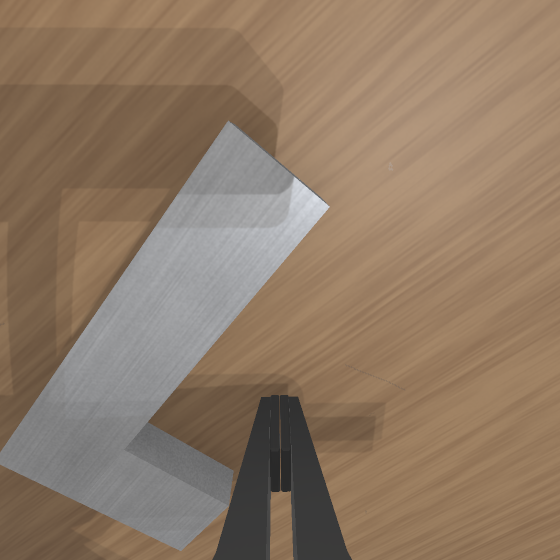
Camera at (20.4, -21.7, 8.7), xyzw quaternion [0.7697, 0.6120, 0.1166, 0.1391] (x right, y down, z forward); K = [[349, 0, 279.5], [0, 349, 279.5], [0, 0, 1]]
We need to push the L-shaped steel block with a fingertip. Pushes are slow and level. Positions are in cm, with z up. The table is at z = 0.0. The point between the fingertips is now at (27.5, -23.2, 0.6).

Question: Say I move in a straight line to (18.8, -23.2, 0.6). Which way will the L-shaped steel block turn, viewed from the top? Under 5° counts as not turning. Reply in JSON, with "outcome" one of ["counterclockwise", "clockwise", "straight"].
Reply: {"outcome": "counterclockwise"}

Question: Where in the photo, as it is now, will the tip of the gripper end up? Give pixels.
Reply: (186, 85)

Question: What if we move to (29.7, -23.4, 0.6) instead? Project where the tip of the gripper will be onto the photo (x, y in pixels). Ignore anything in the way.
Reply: (291, 470)
